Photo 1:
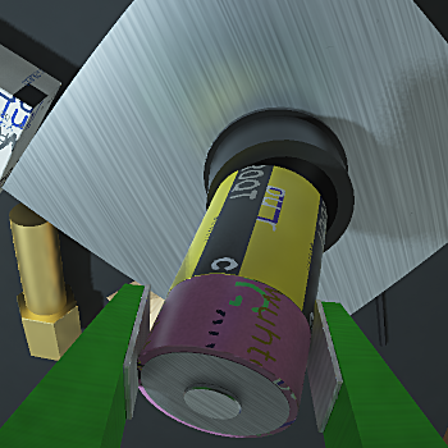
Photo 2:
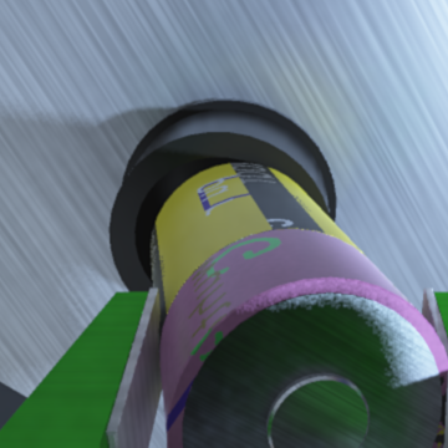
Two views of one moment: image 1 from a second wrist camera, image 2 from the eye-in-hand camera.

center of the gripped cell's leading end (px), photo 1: (269, 214)
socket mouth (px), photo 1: (281, 208)
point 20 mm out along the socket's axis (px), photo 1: (287, 250)
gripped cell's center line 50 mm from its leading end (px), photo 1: (227, 355)
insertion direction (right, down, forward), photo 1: [0.01, -0.53, 0.85]
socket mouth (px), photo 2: (220, 239)
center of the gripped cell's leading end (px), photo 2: (237, 246)
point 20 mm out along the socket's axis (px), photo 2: (209, 286)
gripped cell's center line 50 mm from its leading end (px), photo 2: (295, 372)
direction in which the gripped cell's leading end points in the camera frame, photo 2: [-0.21, -0.19, 0.96]
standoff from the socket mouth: 4 mm
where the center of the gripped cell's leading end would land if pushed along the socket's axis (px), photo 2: (239, 238)
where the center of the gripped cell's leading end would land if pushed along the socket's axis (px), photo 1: (268, 207)
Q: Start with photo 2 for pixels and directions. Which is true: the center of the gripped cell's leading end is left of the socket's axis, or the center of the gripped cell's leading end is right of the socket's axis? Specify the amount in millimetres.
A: right, 4 mm
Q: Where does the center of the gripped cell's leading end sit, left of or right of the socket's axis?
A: right
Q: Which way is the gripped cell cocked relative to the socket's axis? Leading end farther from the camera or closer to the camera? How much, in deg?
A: farther, 8°
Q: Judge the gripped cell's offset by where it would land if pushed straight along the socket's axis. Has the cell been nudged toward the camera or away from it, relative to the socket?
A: Toward it
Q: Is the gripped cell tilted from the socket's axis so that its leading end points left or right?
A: left
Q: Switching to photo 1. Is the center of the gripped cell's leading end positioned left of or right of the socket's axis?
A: left
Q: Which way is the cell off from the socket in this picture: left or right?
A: left
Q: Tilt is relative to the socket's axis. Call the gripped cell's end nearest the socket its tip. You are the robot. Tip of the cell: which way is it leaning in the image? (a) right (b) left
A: a
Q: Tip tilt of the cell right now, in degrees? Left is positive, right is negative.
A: -13°
